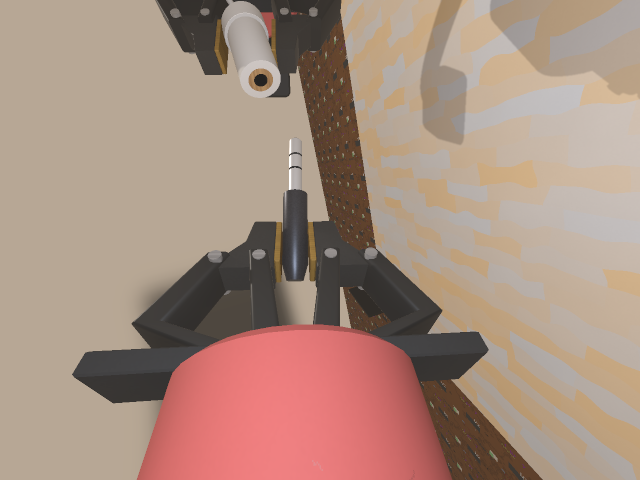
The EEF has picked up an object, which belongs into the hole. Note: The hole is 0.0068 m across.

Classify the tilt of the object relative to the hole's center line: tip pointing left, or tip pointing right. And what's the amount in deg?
Right, 16°

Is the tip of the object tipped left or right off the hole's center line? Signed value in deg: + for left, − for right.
-16

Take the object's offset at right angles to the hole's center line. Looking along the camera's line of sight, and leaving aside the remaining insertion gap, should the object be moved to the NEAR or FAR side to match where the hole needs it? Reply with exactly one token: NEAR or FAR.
NEAR

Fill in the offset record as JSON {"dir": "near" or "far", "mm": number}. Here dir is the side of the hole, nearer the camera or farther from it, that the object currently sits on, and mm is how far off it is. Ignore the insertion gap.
{"dir": "far", "mm": 10.8}
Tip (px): (295, 140)
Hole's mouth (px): (260, 80)
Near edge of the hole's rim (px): (258, 74)
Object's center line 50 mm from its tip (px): (295, 235)
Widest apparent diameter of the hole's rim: 14 px
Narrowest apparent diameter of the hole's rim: 13 px
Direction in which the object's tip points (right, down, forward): [-0.02, -0.96, 0.28]
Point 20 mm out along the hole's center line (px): (270, 110)
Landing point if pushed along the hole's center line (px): (279, 93)
